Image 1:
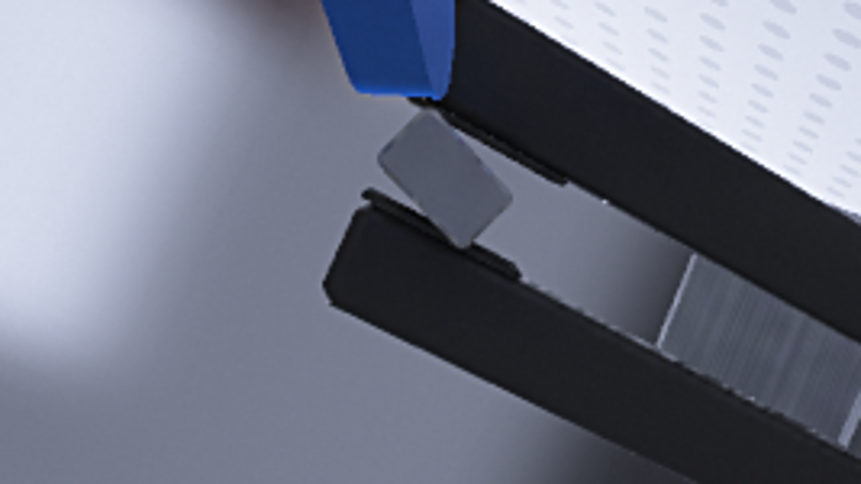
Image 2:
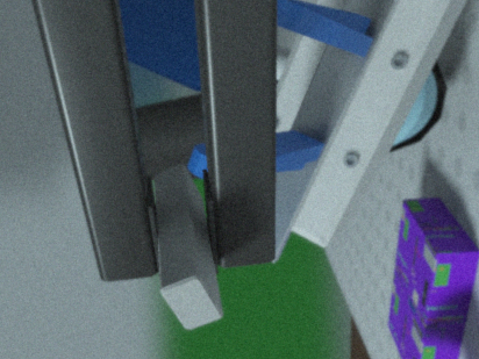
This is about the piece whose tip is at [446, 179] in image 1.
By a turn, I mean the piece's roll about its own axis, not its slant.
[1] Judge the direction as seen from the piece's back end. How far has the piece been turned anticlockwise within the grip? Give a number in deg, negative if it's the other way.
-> 19
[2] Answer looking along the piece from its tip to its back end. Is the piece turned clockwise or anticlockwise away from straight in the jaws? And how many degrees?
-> clockwise, 19°
